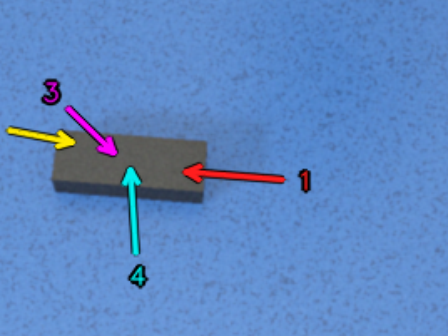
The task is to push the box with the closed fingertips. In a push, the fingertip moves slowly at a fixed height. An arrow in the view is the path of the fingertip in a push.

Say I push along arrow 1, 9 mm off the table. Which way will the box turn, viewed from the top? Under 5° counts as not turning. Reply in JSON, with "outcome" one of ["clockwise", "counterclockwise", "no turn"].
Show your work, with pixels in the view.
The push goes from (282, 179) to (186, 171).
In the view, it goes mostly left.
The center of mass is at (130, 166).
The push's line passes through the center of mass.
Pushing left, through the center of mass, slides it with almost no turn.
Answer: {"outcome": "no turn"}
